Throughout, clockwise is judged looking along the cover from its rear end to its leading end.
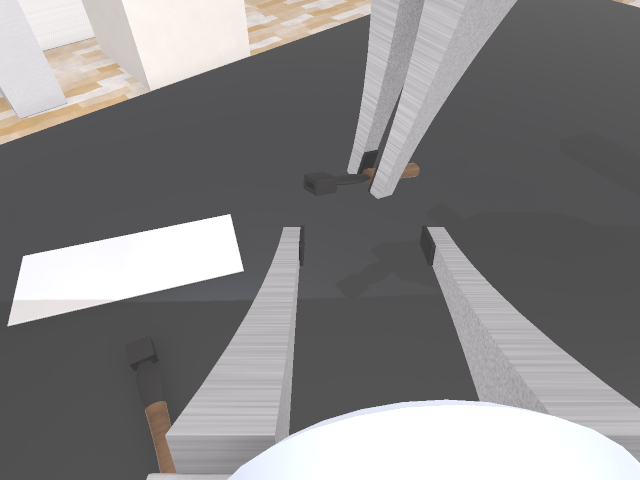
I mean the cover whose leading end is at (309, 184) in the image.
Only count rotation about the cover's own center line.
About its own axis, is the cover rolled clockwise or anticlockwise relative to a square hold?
Clockwise
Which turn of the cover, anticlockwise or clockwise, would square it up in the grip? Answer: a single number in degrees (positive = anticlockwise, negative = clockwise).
17
